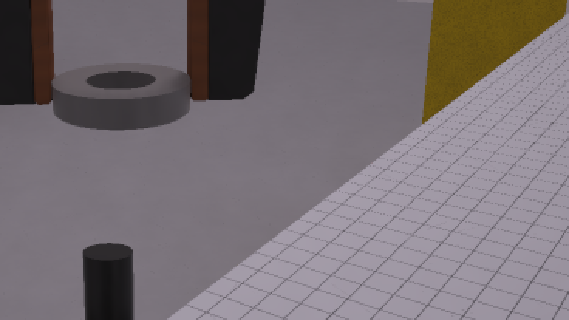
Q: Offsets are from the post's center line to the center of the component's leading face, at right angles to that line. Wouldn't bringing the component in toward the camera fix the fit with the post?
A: No
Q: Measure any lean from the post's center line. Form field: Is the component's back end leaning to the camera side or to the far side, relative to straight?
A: The back end leans 6.6° to the camera side.
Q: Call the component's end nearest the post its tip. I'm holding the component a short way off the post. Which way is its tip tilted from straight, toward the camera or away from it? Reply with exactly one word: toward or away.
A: away
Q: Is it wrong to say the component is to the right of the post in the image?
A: No
